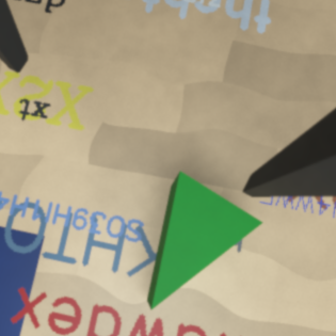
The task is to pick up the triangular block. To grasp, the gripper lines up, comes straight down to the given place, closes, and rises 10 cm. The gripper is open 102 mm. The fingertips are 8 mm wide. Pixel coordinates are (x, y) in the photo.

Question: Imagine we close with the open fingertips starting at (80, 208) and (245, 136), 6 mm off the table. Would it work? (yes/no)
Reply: no
